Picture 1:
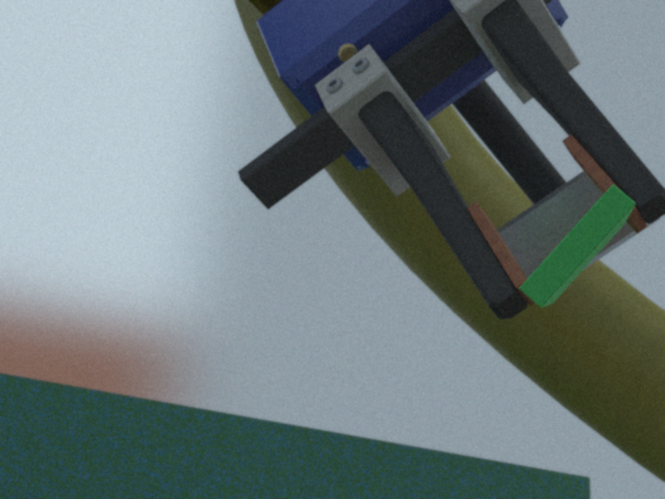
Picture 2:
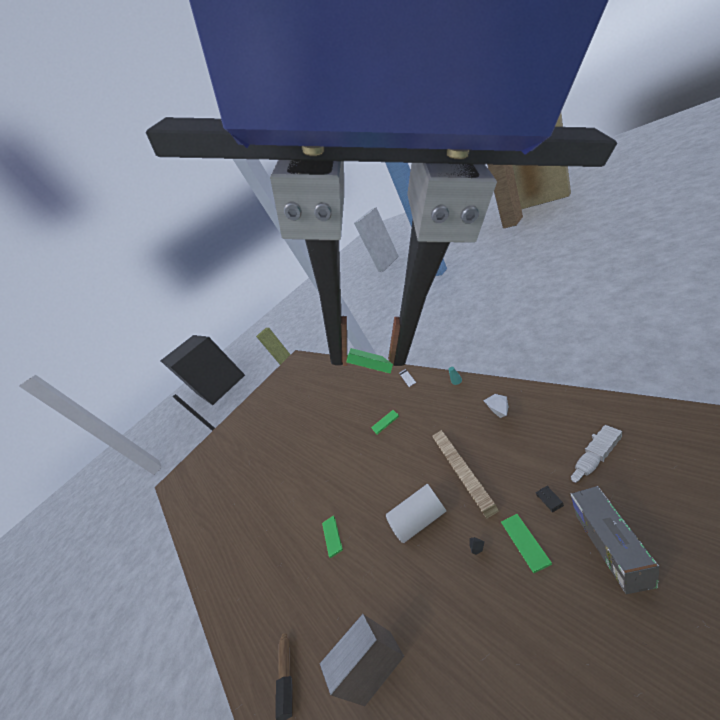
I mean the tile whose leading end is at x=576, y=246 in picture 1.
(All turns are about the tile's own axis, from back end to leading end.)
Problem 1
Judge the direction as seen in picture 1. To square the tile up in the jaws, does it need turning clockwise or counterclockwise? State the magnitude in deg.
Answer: clockwise, 14°
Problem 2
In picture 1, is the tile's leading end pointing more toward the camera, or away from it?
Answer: toward
